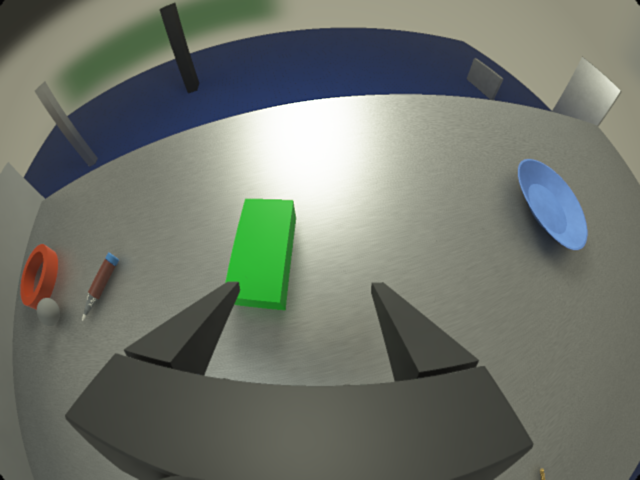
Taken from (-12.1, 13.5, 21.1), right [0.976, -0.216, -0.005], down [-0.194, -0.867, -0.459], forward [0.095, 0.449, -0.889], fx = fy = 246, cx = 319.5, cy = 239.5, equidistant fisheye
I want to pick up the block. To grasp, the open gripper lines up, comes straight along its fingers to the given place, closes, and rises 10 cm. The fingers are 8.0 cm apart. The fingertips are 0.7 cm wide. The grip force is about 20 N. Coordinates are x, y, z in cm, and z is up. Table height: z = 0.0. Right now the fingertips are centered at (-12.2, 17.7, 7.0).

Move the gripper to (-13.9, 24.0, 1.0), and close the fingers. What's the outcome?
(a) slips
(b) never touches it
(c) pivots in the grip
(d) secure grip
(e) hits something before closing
d

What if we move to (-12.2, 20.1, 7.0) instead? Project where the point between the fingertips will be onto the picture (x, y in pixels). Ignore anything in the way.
(296, 251)
